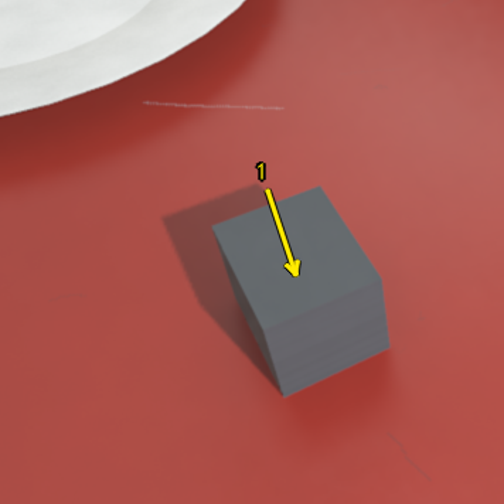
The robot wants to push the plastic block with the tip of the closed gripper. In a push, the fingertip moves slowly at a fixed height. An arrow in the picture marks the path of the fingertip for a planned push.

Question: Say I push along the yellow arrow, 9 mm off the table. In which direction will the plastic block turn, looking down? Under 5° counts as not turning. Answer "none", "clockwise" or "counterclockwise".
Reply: none
